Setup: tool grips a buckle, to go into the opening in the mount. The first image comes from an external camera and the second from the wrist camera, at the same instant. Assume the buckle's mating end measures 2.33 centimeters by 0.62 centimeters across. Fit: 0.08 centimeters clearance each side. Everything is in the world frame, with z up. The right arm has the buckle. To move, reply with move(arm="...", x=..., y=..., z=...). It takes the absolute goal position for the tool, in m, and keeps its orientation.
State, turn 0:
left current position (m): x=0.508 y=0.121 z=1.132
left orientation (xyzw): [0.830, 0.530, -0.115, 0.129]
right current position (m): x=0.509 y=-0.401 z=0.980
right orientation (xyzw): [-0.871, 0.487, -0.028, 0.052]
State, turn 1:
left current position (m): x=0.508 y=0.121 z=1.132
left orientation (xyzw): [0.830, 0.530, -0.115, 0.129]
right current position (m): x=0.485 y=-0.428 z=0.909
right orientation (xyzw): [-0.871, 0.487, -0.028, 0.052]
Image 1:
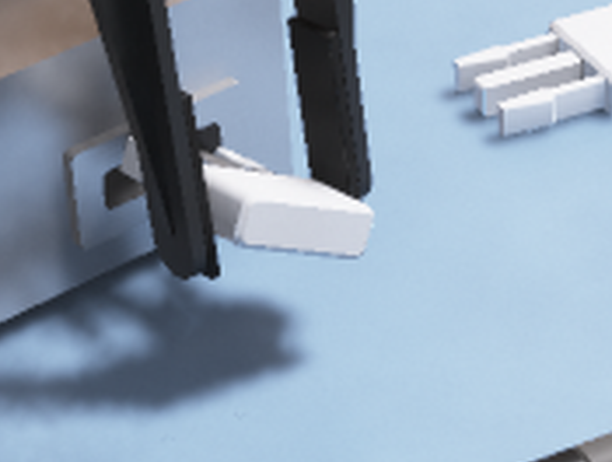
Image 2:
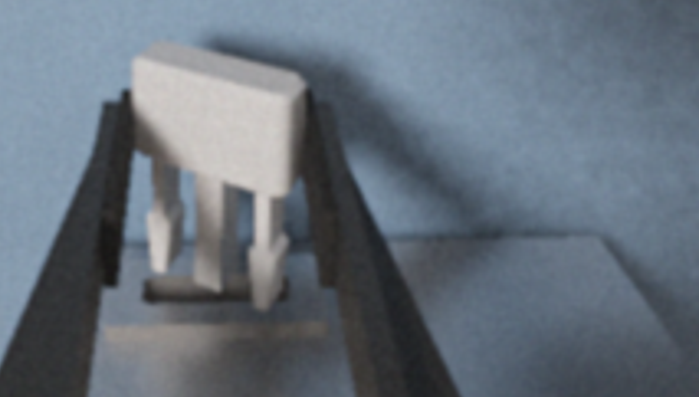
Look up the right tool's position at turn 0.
x=0.509 y=-0.401 z=0.980
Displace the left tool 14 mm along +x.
move(arm="left", x=0.522, y=0.121, z=1.132)
